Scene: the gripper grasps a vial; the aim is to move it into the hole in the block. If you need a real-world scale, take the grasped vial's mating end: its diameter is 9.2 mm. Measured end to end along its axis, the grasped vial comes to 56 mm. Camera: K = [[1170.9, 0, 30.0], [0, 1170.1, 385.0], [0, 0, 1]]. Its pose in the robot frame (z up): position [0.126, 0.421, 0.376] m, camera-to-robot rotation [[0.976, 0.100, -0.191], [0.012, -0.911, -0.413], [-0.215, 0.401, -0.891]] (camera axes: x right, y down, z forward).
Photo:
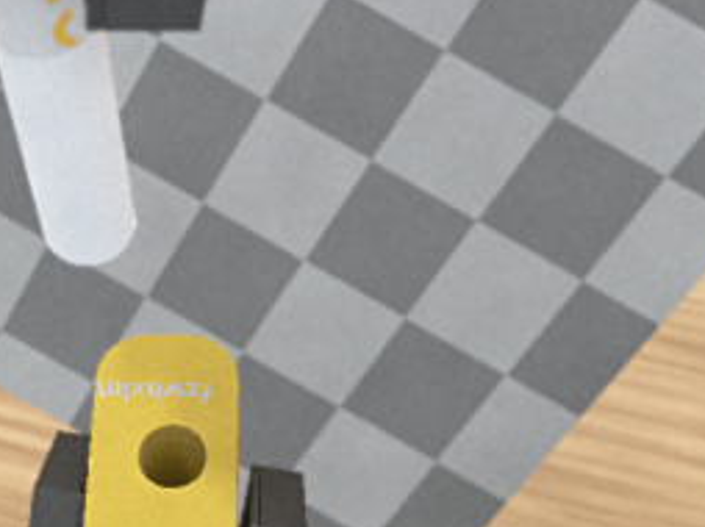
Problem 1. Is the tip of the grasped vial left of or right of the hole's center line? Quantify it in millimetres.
left, 4.8 mm
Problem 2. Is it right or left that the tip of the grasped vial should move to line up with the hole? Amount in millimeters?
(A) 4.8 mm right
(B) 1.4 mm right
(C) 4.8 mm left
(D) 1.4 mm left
A
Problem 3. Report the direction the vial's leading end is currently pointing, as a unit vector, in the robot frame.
[0.07, -0.81, -0.58]
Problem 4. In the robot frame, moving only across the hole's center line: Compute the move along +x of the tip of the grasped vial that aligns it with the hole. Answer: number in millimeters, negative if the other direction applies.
5.1
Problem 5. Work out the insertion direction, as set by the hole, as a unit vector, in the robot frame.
[0.03, -0.75, -0.66]
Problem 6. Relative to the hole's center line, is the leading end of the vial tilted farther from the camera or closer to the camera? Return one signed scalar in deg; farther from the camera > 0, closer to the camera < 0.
-6.0
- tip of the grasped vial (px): [91, 232]
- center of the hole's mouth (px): [172, 456]
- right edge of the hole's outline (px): [206, 450]
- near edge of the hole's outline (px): [178, 488]
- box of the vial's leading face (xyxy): [50, 200, 131, 265]
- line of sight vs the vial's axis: 39.4°
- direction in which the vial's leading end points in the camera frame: [0.18, 0.51, 0.84]
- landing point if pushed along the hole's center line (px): [137, 451]
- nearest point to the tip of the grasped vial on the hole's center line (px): [140, 236]
